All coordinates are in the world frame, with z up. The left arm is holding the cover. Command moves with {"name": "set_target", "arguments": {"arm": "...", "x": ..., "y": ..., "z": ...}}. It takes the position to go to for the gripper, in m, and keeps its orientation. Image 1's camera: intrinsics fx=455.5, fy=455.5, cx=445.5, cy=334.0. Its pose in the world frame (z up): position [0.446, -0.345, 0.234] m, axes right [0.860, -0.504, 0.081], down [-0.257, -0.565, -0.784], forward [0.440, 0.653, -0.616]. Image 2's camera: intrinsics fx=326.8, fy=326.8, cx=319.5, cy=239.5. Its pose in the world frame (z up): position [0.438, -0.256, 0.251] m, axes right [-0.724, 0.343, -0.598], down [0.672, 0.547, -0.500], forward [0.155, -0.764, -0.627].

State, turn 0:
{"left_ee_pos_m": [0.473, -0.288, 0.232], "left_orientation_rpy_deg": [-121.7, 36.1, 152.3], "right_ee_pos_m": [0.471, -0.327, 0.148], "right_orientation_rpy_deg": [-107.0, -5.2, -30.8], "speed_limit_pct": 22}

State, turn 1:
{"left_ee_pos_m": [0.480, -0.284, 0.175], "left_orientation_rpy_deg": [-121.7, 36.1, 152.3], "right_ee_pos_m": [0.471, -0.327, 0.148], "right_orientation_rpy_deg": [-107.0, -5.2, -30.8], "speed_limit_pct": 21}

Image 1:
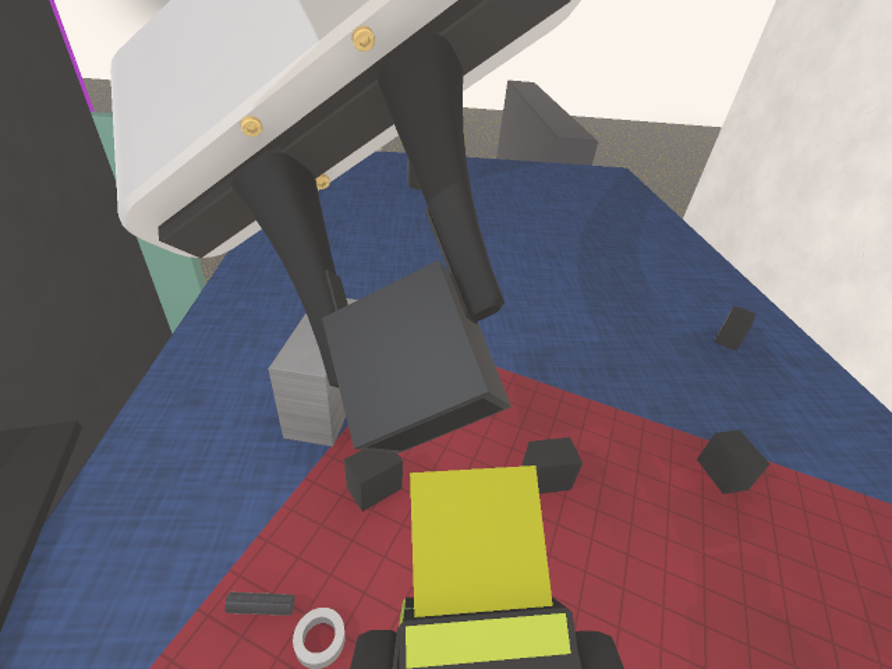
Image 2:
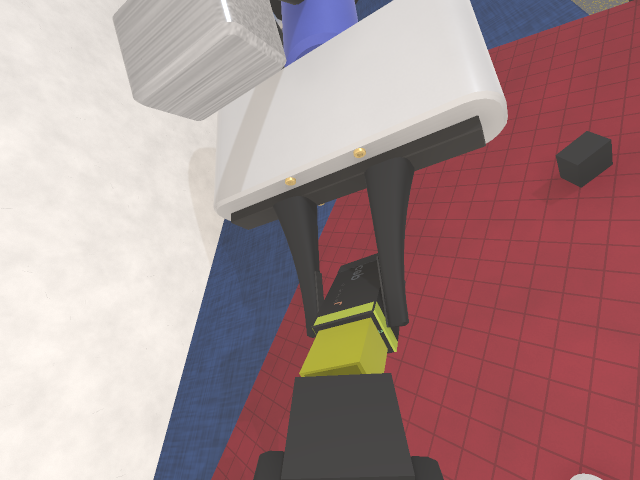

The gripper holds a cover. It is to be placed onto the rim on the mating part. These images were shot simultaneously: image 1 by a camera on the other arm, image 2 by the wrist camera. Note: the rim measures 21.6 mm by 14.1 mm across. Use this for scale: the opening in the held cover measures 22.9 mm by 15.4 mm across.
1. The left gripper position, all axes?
[0.480, -0.284, 0.175]
